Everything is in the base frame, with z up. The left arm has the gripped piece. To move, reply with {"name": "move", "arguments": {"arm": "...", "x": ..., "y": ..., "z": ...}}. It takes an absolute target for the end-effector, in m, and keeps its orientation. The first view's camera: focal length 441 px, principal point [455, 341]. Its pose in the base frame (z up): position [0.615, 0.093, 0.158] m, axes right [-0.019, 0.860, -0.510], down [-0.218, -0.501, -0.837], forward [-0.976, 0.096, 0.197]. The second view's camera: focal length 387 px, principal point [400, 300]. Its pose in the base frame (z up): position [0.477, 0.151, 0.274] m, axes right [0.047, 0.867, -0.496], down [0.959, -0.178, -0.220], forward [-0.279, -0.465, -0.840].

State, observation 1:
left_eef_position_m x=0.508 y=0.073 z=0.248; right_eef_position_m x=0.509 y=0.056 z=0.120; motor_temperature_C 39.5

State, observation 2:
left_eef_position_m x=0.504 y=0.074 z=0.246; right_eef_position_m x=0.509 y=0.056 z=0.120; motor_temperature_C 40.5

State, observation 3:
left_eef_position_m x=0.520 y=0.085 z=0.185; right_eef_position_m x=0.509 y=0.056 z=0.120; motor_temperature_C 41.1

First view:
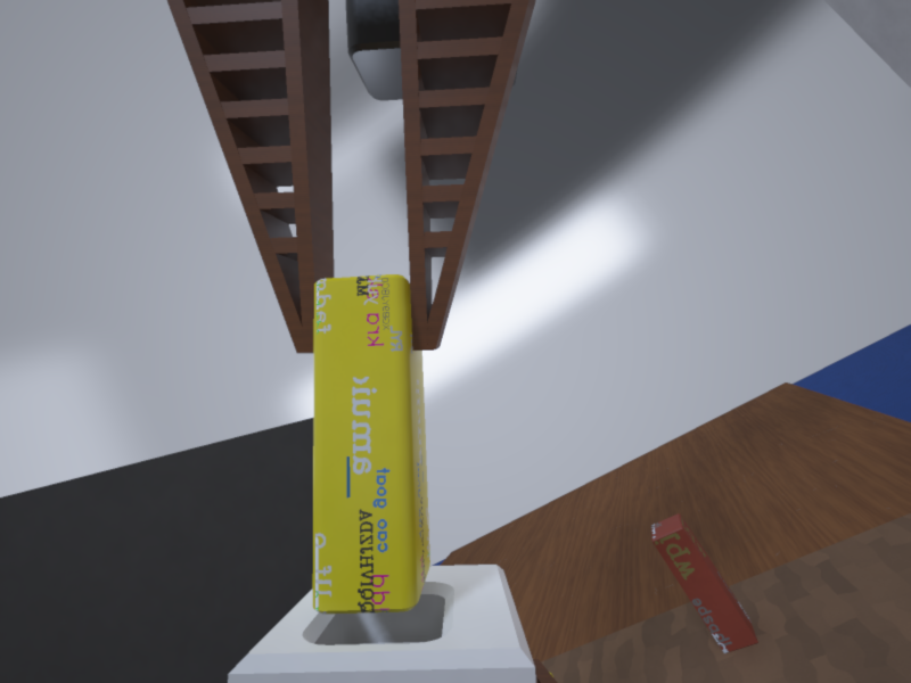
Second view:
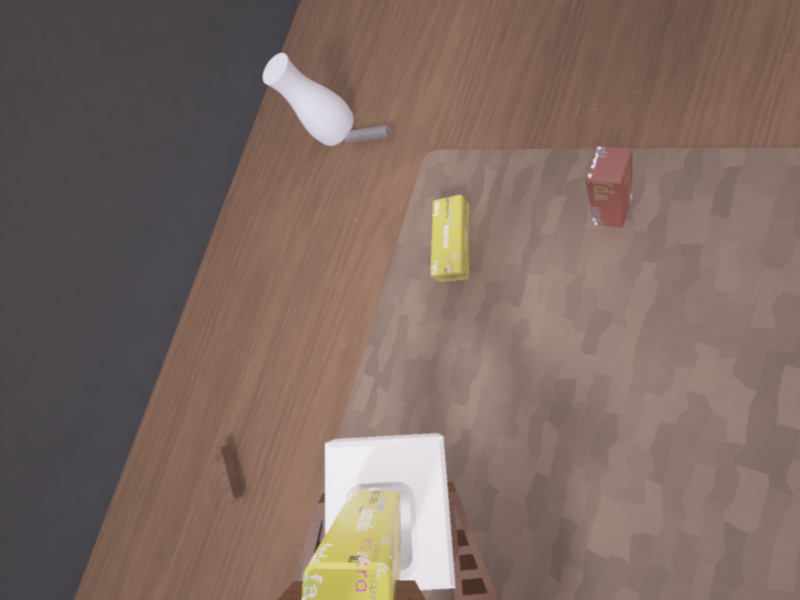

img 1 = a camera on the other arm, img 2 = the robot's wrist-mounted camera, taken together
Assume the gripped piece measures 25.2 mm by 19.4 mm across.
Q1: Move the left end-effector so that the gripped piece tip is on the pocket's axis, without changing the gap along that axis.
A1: {"name": "move", "arguments": {"arm": "left", "x": 0.522, "y": 0.087, "z": 0.184}}

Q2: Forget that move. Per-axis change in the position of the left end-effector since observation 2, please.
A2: x=0.016 y=0.011 z=-0.061
